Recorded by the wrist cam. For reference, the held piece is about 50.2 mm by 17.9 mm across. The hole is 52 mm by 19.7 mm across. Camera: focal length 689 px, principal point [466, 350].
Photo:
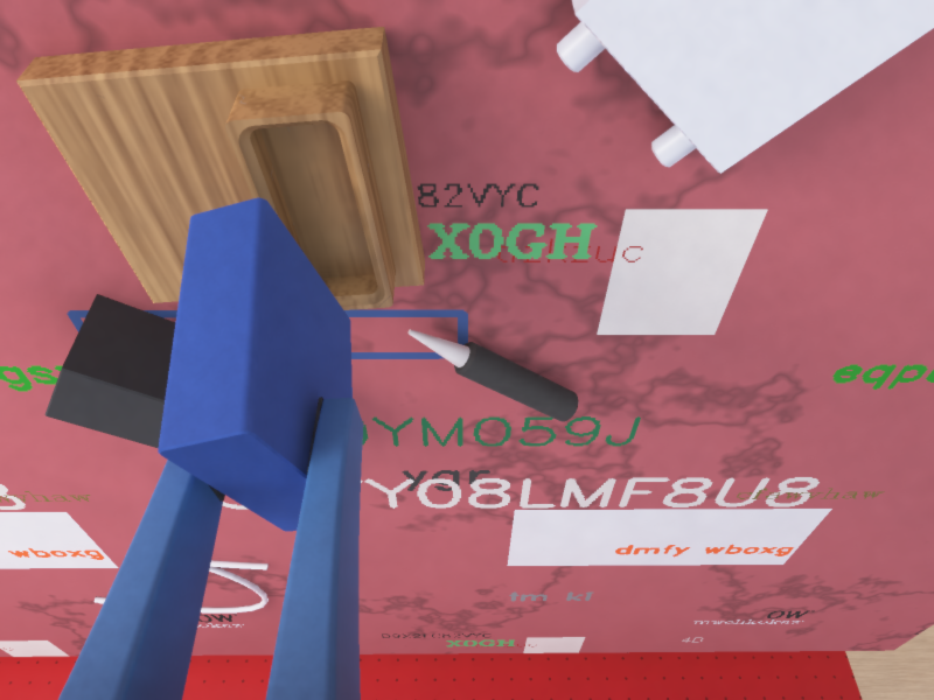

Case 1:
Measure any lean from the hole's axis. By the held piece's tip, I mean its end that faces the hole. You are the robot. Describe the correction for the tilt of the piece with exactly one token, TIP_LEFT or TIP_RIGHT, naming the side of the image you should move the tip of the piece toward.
TIP_RIGHT
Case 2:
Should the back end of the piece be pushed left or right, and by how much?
Left, 8°
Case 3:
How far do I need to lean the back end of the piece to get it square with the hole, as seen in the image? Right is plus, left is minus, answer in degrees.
-8°
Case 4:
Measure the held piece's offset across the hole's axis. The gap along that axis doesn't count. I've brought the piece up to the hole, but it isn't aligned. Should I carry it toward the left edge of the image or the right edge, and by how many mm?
The right edge, 6.7 mm
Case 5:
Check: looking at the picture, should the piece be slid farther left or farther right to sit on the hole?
Farther right
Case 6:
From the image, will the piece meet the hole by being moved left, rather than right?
No
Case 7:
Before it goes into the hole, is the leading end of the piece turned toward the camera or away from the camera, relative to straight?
toward
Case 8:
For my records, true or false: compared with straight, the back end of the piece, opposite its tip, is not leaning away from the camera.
False
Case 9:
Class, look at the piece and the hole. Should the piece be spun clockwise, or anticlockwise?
clockwise
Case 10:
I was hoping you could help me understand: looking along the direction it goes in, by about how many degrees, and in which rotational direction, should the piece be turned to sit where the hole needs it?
9° clockwise
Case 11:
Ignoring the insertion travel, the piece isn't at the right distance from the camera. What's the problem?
It's too far from the camera.
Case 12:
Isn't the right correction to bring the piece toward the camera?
Yes
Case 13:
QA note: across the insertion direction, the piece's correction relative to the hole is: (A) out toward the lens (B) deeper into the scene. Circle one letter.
A
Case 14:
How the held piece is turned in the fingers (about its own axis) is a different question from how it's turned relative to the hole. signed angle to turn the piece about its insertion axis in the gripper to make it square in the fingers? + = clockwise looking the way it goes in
+9°
